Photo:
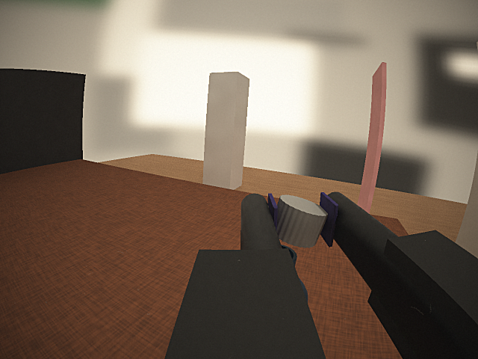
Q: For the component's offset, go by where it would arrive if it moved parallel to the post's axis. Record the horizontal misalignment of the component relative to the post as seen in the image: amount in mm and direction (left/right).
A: 6 mm right
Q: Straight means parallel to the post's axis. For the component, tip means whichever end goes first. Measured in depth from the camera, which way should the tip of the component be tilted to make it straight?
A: Away from the camera
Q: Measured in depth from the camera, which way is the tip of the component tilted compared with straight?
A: Toward the camera
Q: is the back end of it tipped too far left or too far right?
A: right
